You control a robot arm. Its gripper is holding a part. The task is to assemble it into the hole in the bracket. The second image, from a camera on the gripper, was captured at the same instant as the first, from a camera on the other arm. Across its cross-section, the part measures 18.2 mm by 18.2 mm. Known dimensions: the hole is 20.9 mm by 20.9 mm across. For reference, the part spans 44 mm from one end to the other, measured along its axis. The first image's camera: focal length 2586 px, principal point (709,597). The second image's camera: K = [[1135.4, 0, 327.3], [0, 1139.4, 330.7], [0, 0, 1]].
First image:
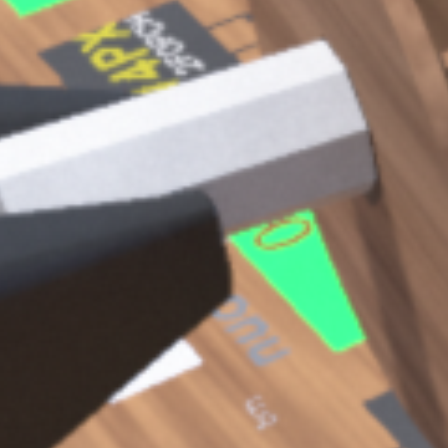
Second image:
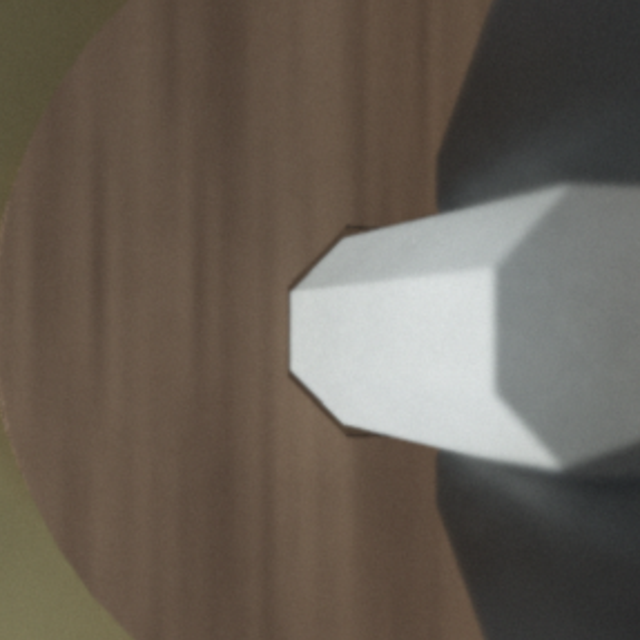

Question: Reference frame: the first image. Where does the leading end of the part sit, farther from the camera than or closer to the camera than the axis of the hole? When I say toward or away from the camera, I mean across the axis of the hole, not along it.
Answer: closer

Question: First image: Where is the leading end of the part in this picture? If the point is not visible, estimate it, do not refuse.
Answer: (345,116)

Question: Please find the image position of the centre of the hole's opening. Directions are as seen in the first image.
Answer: (348,123)

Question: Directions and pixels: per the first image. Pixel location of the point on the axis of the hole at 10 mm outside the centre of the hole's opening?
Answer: (272,147)

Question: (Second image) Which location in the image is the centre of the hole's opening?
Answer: (388,331)

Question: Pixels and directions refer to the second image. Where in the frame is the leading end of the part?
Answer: (379,330)

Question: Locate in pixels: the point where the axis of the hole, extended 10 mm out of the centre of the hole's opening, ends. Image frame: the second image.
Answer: (427,331)

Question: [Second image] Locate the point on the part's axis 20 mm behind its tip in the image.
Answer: (463,331)

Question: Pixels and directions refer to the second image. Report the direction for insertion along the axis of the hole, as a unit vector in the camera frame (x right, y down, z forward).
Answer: [-0.31, 0.00, 0.95]

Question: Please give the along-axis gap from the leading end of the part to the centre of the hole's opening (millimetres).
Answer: 0.2

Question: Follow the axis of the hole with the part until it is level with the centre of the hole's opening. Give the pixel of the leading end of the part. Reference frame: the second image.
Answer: (378,330)

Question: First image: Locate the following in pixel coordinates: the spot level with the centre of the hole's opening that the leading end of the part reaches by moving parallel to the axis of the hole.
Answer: (347,116)
